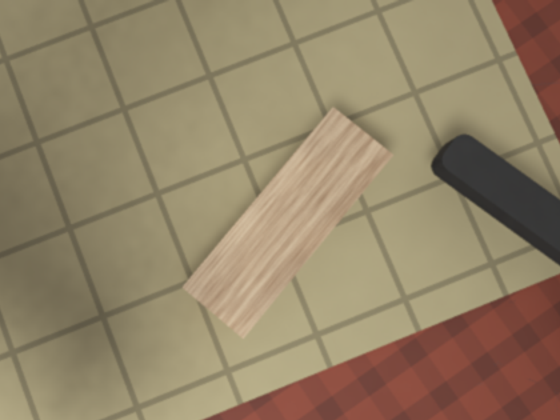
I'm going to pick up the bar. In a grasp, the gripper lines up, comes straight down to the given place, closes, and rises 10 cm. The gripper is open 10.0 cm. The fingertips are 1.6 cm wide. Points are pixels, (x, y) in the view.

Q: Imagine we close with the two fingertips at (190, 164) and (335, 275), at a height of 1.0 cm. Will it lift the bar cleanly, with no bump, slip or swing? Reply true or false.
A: true
